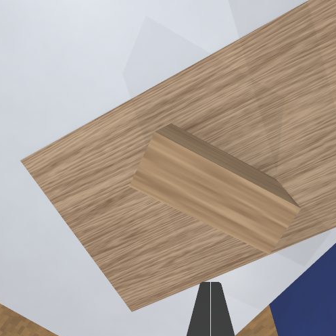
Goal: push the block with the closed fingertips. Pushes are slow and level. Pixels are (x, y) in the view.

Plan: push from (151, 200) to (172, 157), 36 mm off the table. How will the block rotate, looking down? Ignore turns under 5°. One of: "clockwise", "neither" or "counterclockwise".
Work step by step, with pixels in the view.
In the view, it goes mostly up.
The center of mass is at (215, 182).
The push's line passes left of the center of mass.
Pushing up, left of the center of mass, turns it clockwise.
Answer: clockwise
